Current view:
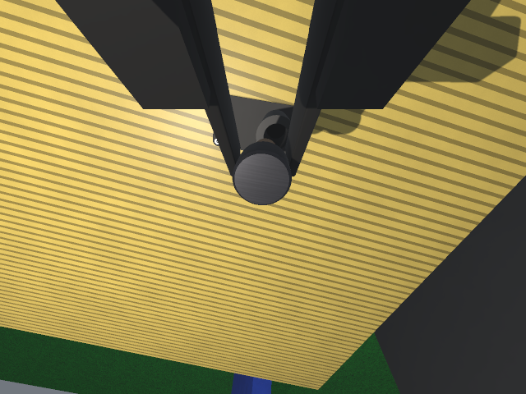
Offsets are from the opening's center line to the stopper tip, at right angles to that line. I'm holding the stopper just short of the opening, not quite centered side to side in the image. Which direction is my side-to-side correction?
Rightward.
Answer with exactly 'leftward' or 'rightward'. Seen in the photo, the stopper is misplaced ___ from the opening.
leftward
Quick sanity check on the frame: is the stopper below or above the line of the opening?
Below
